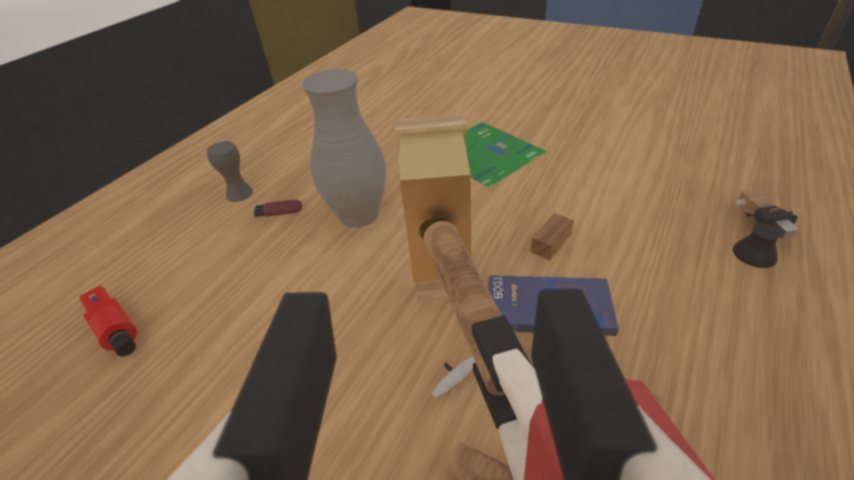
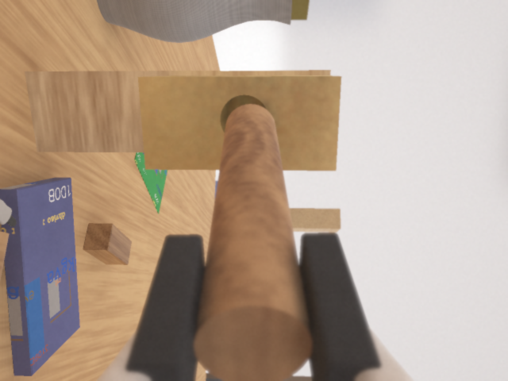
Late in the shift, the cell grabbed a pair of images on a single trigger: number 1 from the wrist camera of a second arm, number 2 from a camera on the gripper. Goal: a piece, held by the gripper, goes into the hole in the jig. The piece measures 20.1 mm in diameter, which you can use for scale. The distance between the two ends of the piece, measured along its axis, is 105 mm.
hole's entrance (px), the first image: (435, 230)
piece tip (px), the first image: (440, 235)
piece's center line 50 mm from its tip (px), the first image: (467, 292)
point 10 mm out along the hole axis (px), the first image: (436, 241)
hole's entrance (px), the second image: (244, 119)
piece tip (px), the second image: (250, 128)
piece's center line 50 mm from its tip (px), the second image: (251, 188)
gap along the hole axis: 7 mm
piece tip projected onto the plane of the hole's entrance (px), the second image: (251, 125)
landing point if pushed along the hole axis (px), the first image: (439, 226)
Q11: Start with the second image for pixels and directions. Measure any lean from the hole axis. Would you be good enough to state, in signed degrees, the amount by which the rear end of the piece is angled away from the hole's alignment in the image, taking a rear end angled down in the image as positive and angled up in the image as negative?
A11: +13°
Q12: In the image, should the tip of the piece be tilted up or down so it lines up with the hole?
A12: down
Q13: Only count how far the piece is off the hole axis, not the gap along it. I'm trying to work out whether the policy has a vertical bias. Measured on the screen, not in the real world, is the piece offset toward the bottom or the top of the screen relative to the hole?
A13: Bottom
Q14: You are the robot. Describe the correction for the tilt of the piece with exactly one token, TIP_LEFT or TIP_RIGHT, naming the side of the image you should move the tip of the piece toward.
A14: TIP_RIGHT
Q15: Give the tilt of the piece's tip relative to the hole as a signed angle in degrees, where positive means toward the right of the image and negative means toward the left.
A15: -3°
